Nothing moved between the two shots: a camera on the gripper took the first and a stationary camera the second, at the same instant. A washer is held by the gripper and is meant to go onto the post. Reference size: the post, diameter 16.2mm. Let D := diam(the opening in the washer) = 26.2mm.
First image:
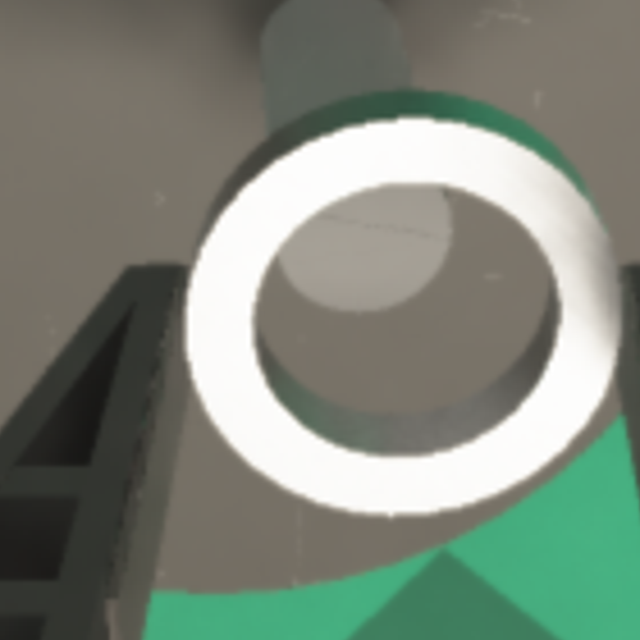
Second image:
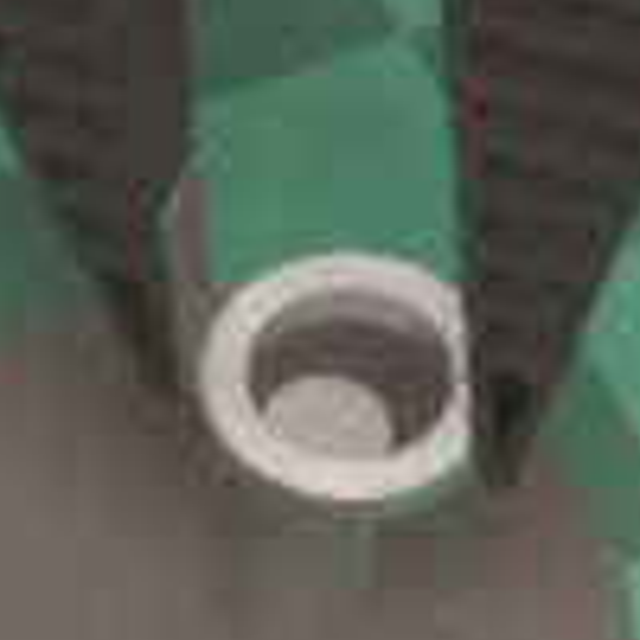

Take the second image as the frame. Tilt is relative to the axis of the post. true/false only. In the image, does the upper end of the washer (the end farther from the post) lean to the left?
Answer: true

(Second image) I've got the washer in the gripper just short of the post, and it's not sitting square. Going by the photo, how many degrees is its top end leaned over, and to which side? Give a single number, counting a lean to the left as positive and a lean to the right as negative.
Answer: 3°

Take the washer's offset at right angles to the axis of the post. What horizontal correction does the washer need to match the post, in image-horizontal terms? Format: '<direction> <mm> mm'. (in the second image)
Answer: left 2 mm

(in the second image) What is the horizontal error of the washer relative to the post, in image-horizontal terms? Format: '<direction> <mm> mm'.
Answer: right 2 mm

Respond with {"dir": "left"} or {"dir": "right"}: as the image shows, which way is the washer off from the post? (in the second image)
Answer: {"dir": "right"}

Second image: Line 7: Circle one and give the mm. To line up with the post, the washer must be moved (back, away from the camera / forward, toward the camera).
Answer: Back, away from the camera, 1 mm

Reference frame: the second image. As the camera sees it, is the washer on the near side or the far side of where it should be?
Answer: the near side

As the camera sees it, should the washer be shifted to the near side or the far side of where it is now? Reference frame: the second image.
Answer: the far side
